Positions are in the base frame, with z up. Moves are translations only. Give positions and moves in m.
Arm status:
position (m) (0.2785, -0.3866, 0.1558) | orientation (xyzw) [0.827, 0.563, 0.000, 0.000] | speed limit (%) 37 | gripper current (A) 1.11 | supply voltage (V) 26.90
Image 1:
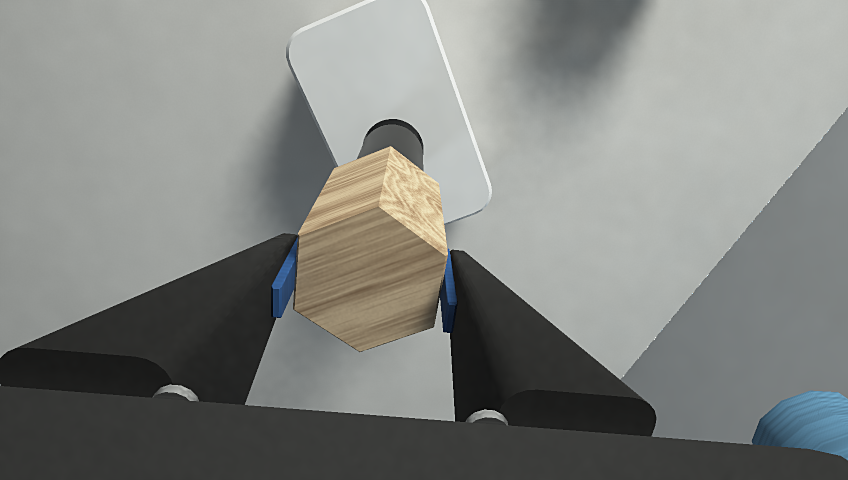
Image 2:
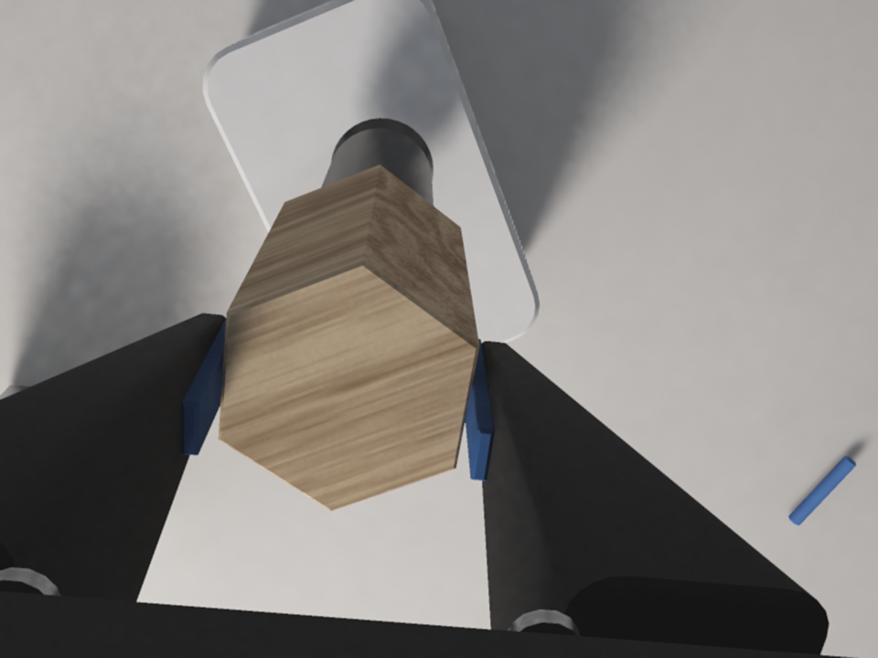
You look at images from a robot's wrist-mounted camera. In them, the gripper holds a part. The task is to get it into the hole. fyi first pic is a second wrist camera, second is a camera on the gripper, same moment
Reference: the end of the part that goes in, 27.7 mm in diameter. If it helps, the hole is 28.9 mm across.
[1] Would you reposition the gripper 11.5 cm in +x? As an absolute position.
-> (0.3935, -0.3866, 0.1558)
